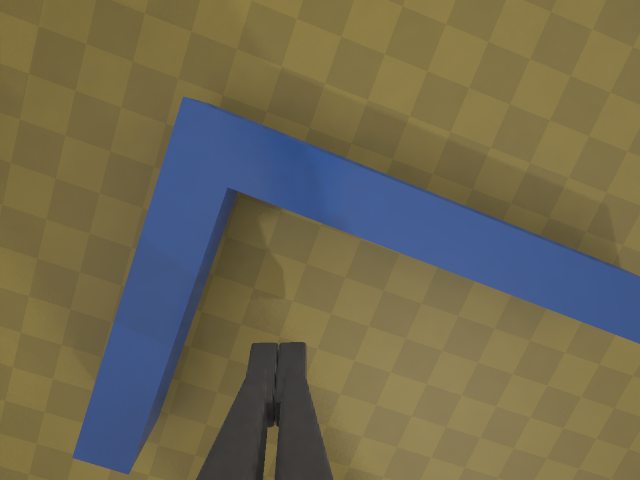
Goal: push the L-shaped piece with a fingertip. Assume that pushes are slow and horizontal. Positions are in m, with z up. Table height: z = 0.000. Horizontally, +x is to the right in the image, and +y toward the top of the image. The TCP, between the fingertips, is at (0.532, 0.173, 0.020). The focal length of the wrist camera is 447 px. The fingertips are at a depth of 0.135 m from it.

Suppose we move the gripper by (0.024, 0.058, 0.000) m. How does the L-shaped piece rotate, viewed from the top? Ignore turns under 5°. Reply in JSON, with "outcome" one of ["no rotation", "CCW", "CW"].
{"outcome": "no rotation"}

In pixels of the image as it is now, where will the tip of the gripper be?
(362, 160)

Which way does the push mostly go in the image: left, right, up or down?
up

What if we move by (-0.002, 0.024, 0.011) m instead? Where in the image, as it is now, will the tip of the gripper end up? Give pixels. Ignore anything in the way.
(265, 293)

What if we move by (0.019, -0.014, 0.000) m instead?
(341, 394)

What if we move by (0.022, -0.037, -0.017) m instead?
(346, 425)

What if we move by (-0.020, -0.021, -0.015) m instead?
(226, 388)

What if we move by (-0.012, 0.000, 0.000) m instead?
(238, 354)
